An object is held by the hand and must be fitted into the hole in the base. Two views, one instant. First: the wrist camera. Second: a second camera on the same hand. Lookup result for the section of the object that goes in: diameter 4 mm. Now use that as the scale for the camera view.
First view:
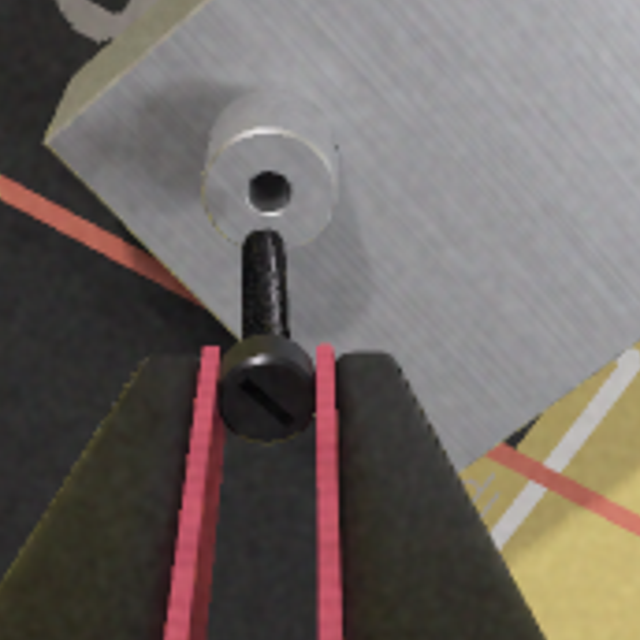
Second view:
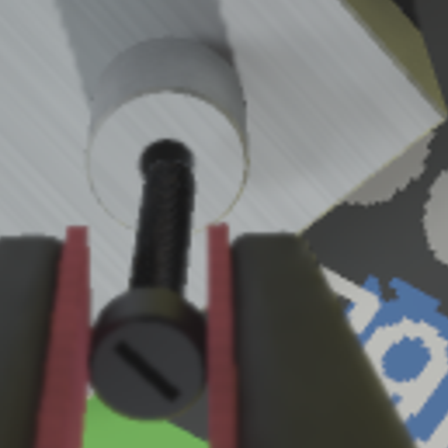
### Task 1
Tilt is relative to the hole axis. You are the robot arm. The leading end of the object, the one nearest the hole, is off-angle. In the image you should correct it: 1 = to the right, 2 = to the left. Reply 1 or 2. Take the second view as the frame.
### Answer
2

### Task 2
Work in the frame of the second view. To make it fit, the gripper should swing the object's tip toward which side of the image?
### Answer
Left

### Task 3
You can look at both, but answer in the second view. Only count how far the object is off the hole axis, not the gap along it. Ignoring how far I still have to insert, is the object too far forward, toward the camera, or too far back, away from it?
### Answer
It's too far forward.

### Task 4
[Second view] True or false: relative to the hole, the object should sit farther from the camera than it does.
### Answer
True
